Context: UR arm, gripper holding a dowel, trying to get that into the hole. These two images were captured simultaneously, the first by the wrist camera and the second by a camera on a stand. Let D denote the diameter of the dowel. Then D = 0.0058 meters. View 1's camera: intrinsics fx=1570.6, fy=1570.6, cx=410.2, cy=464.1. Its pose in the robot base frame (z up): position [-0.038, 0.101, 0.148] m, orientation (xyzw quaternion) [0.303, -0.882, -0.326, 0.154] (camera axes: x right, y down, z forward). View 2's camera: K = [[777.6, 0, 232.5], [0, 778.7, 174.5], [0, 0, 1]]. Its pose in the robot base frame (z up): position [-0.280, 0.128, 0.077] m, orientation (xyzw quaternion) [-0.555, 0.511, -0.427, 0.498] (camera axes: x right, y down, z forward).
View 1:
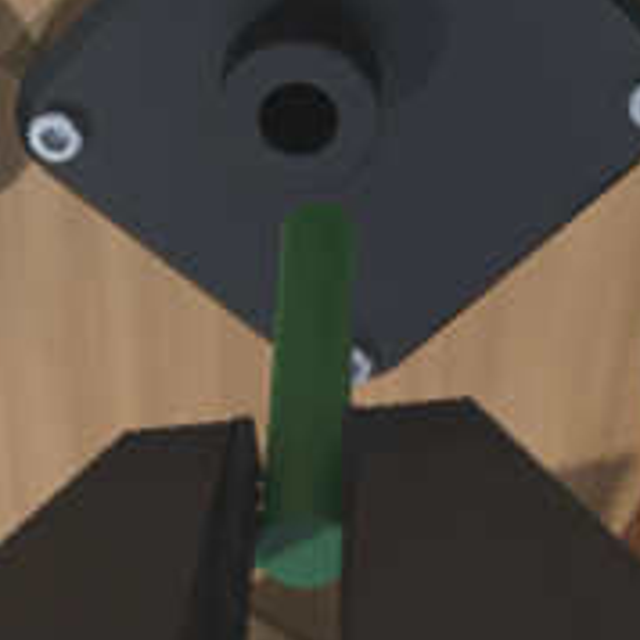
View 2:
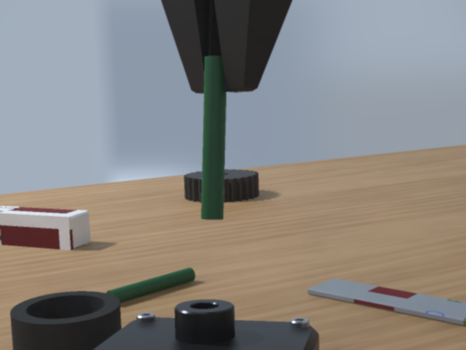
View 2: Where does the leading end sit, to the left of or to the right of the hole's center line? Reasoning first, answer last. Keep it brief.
Leading end at (212, 218), hole at (204, 305)
Gap along the axis ≈ 22.8 mm
Pushed straight in, it lands at (213, 306)
Its miss has a component of 9.4 px right
Scale that way ≈ 3.85 px/mm
Offset = 9.4 / 3.85 = 2.4 mm
=> right
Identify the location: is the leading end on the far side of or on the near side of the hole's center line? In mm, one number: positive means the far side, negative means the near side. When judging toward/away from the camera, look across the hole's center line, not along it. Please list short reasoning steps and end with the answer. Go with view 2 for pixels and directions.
View 2: leading end at (212, 218), hole at (204, 305)
View 1: leading end at (318, 232), hole at (298, 121)
Let g be the gap along the axis, d the offset away from view 2's camera, and s the offset to the right in view 2
s ≈ 2.4 mm
In view 2 it looks 21.9 mm out along the axis: 0.97 g + 0.23 d = 21.9
In view 1 it looks 2.3 mm across the axis (right is positive): -0.91 d + 0.41 s = 2.3
Solving: g = 22.9 mm, d = -1.4 mm
=> -1.4
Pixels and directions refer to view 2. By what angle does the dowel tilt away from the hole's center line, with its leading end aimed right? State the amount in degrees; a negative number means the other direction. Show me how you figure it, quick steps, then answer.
Leading end at (212, 218)
30 mm back along its center line: (215, 101)
If it were straight, that would be at (209, 101)
The difference has a component of 5.2 px right
At about 3.91 px/mm, that's 5.2 / 3.91 = 1.3 mm
Its rear end leans asin(1.3 / 30) = 2° that way, so its leading end points left
=> -2
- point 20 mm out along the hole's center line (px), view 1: (290, 230)
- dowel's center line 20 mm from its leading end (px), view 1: (312, 363)
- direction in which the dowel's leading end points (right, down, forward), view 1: [-0.03, -0.59, 0.81]
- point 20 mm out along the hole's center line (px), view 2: (202, 229)
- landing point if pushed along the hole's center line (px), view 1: (324, 107)
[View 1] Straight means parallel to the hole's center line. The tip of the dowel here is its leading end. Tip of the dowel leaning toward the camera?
No
